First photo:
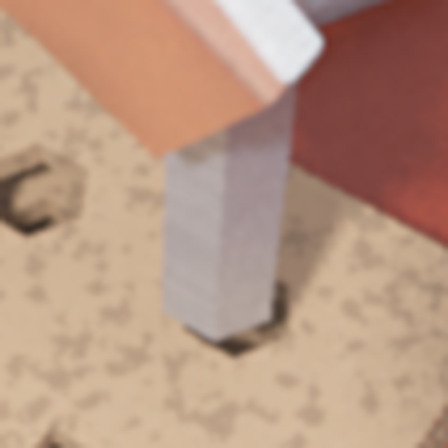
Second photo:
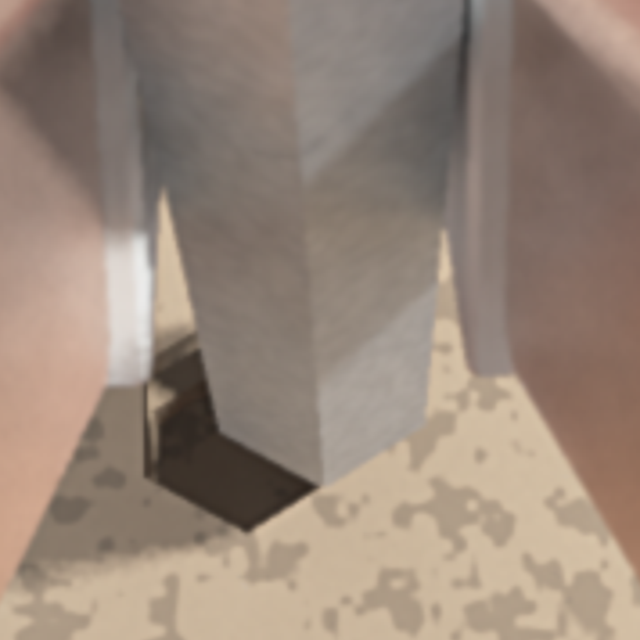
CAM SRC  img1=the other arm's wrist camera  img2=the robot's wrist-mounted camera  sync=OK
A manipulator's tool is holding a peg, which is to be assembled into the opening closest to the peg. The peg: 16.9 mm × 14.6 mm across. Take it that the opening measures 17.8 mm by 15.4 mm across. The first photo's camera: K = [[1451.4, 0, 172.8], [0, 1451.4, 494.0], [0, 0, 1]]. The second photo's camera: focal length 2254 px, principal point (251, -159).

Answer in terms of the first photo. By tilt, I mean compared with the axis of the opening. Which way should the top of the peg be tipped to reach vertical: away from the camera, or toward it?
toward
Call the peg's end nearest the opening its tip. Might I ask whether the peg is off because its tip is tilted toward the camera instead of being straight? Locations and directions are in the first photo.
Yes
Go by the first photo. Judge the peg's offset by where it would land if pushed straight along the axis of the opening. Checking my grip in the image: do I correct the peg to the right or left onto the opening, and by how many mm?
Right, 2.9 mm
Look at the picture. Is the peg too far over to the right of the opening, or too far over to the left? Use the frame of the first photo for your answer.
left
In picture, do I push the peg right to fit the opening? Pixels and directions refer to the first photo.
Yes
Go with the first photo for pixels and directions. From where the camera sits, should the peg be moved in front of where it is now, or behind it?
behind
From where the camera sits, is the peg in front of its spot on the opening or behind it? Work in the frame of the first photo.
in front
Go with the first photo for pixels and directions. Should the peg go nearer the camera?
No
